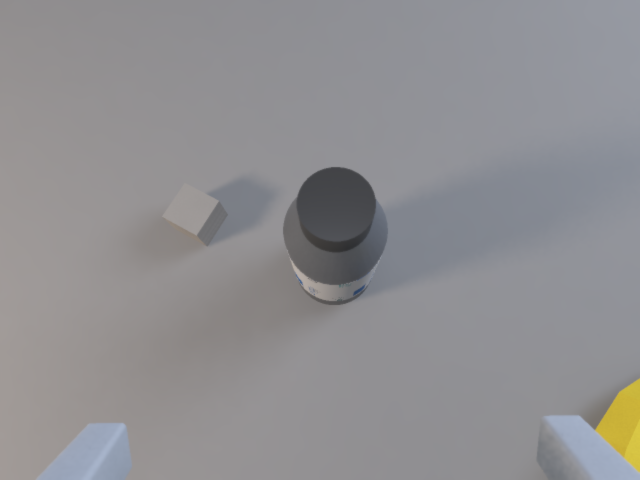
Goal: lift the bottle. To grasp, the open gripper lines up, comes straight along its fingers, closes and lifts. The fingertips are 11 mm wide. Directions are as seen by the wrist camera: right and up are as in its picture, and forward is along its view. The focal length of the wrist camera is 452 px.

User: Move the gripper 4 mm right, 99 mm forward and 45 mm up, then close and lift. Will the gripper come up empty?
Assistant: No.
